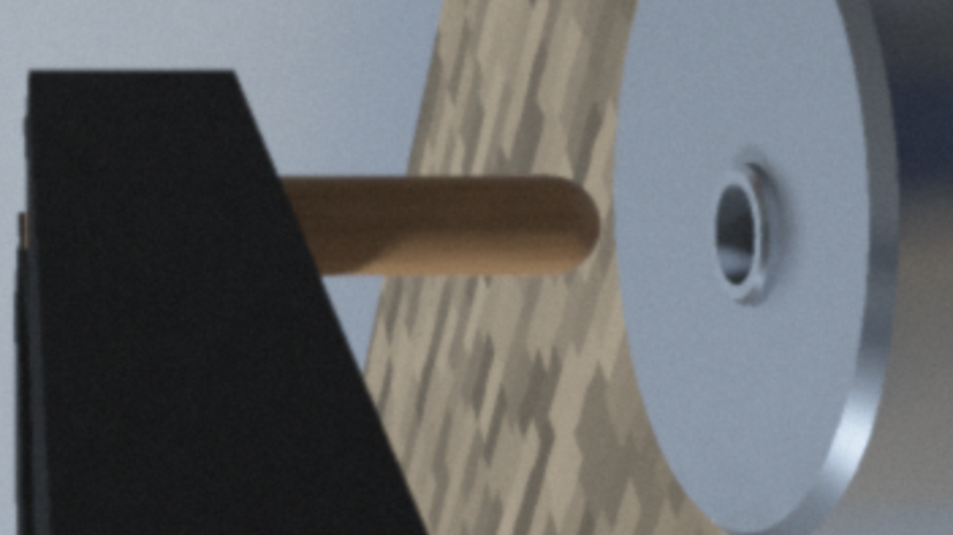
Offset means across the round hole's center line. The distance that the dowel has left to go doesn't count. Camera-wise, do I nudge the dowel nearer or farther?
farther
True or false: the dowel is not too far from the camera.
True
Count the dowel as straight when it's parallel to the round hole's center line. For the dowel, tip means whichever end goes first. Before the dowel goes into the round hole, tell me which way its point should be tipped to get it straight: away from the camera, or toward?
Toward
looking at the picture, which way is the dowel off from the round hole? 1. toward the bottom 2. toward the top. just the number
2
